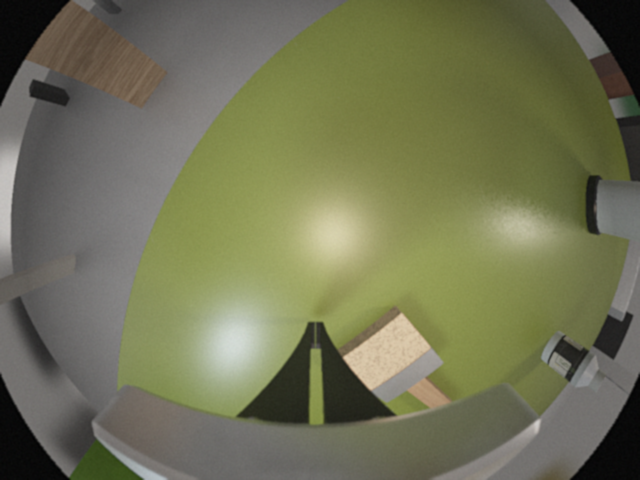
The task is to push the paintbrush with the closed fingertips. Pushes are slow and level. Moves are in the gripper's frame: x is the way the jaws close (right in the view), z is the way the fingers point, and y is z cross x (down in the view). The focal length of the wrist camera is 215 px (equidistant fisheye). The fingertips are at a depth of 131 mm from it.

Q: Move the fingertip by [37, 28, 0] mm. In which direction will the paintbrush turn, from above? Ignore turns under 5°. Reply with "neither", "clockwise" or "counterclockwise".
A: neither
